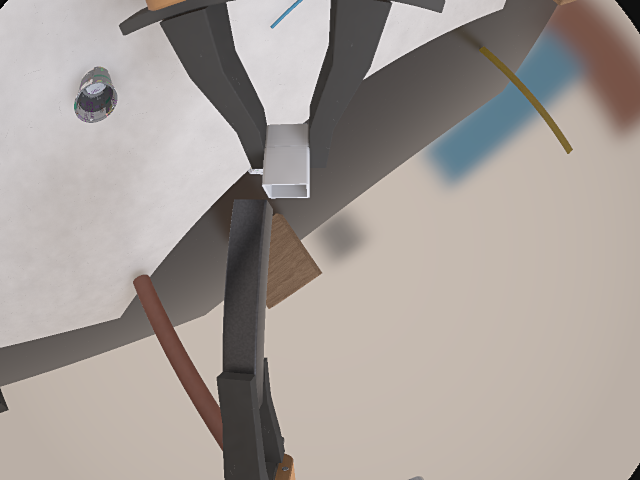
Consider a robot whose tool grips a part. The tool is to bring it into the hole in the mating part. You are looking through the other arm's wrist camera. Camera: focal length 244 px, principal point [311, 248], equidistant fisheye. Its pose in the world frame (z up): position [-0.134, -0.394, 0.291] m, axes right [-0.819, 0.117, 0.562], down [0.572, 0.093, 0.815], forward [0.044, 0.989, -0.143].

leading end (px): [254, 204]
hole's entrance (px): [287, 191]
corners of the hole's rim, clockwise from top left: [264, 185], [306, 184], [307, 197], [271, 197]
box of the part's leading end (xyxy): [233, 199, 273, 210]
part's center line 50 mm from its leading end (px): [246, 289]
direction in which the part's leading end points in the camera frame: [0.05, -0.99, 0.15]
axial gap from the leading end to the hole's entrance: 0.003 m
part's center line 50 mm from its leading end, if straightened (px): [252, 289]
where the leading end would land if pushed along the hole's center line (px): [254, 200]
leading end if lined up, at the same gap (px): [287, 196]
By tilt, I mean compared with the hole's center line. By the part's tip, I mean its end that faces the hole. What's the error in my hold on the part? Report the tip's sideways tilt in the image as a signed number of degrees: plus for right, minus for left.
4°
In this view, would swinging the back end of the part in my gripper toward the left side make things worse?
Yes
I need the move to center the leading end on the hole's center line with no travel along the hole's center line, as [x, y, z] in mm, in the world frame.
[-19.0, -12.0, 13.0]
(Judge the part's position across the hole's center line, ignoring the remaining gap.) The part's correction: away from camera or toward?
Toward the camera.
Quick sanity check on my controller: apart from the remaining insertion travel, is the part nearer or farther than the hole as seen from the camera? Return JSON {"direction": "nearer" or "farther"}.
{"direction": "farther"}
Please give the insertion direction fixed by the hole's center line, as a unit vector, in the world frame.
[-0.57, 0.00, -0.82]
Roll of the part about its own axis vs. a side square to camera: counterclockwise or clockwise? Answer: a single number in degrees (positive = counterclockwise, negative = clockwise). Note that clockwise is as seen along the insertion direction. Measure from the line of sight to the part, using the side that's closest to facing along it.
18
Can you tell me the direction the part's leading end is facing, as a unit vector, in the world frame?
[-0.60, 0.07, -0.80]
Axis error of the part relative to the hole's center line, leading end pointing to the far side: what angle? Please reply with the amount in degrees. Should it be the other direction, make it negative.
3
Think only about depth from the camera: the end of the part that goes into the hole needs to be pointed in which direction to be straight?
Toward the camera
